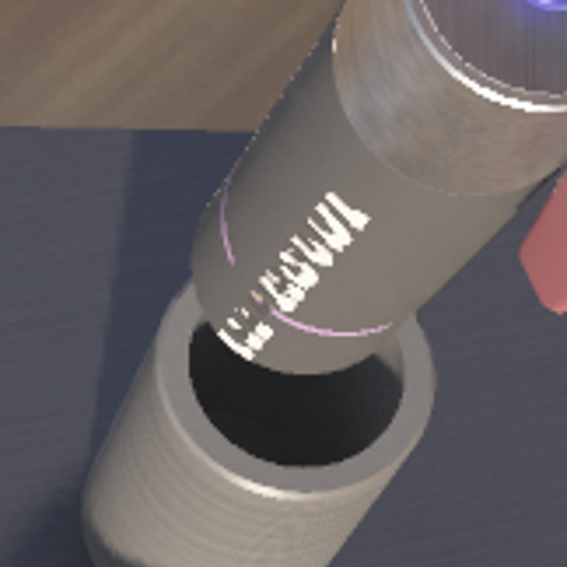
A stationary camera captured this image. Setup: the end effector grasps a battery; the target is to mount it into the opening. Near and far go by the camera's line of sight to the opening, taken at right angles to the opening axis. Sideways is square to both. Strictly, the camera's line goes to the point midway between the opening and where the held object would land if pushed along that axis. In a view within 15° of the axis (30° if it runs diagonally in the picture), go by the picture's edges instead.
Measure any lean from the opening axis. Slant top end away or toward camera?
away

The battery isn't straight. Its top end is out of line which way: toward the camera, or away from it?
toward

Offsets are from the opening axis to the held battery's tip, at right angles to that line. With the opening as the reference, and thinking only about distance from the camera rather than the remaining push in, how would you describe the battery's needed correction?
Further from the camera

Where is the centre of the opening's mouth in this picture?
(296,366)

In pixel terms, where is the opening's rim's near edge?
(246,453)

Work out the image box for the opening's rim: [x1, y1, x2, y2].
[188, 268, 404, 467]

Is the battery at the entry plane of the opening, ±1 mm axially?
no

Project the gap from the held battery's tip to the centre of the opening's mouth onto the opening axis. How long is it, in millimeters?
18 mm

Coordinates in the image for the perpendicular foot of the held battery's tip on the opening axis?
(369,246)

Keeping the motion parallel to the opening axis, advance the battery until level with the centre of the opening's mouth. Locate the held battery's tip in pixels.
(235,384)
